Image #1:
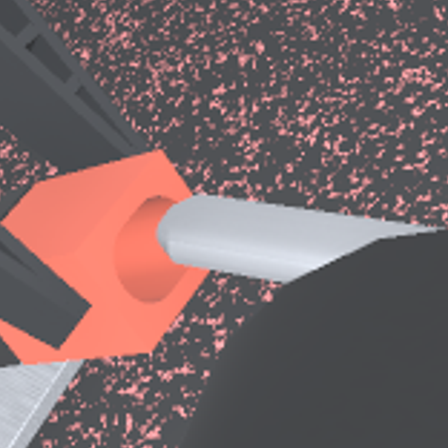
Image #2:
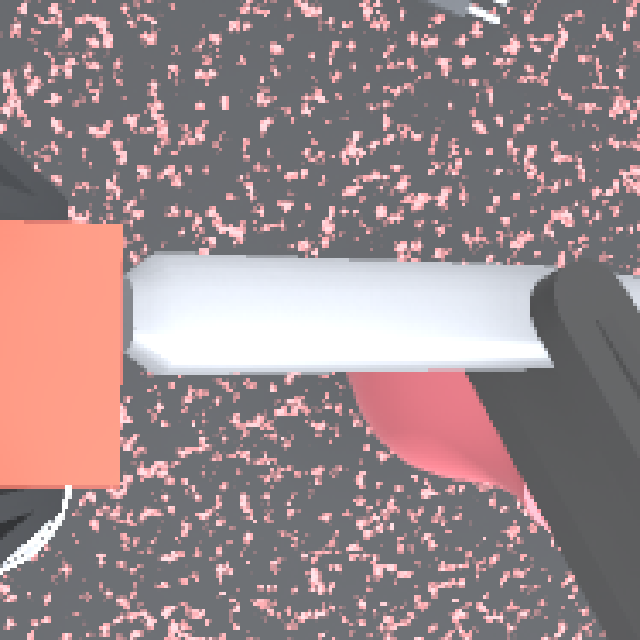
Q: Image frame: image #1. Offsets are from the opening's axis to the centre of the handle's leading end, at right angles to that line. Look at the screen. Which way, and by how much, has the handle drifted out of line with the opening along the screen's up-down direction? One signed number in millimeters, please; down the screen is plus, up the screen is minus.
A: -3.4 mm

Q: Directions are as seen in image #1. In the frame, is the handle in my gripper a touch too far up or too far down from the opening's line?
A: up

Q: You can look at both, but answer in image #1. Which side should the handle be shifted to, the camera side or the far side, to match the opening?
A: The camera side, 3.2 mm.

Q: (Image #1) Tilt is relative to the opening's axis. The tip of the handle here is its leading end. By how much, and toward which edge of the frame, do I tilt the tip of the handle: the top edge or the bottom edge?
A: 17° toward the bottom edge

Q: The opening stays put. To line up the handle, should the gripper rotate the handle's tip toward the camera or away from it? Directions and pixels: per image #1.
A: Rotate the tip 13° away from the camera.

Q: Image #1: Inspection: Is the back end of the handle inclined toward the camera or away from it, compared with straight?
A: The back end is inclined 13° away from the camera.

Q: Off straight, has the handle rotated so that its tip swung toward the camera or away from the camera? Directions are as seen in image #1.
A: Toward the camera

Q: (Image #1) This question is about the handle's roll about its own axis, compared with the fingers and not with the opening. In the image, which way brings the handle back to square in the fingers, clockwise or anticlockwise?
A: clockwise

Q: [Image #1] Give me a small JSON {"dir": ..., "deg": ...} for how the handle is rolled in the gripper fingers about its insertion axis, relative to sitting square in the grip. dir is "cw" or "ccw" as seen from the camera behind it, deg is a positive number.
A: {"dir": "ccw", "deg": 20}
